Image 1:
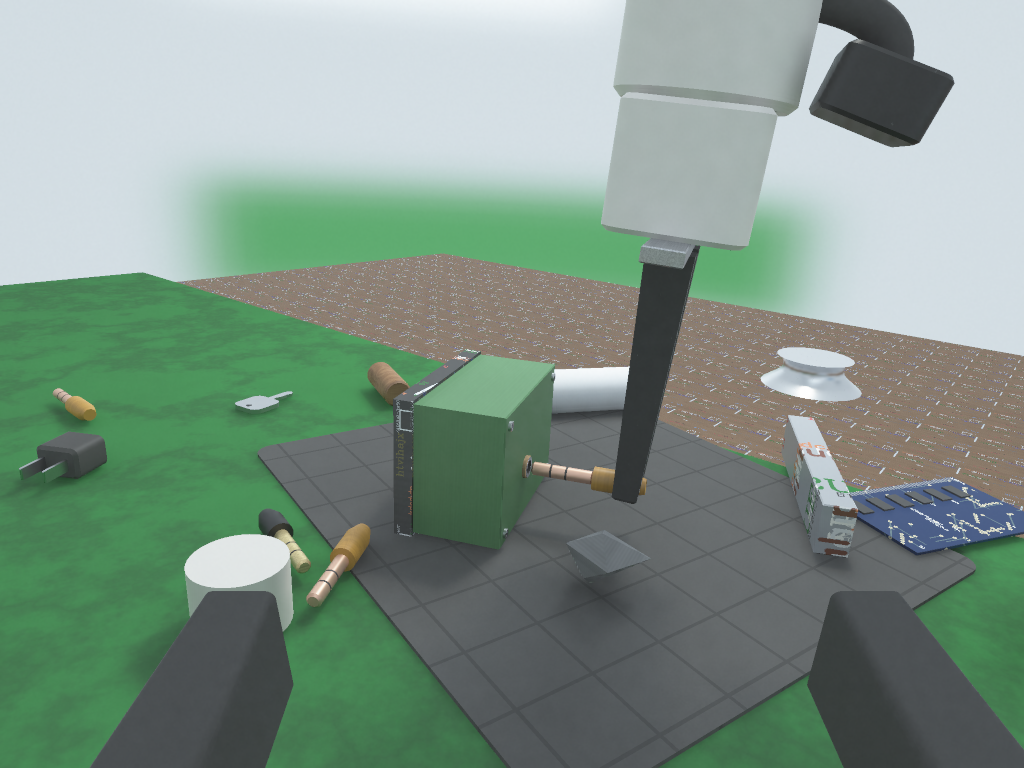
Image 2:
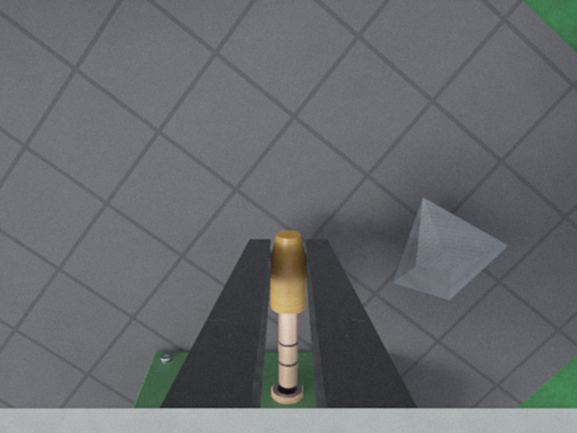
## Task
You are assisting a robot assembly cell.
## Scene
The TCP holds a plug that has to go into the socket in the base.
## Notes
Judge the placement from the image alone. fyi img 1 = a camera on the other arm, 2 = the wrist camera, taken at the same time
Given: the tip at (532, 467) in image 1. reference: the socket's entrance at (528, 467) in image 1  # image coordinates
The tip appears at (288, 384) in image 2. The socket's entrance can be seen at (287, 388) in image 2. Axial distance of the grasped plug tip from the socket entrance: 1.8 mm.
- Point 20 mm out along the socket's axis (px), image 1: (569, 473)
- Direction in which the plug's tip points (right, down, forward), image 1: [-0.96, -0.13, 0.26]
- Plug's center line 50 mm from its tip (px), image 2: (288, 248)
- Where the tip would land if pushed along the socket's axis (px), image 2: (288, 388)
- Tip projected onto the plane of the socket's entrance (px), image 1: (528, 467)

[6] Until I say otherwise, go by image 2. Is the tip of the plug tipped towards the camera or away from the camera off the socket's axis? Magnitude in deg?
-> 0 deg
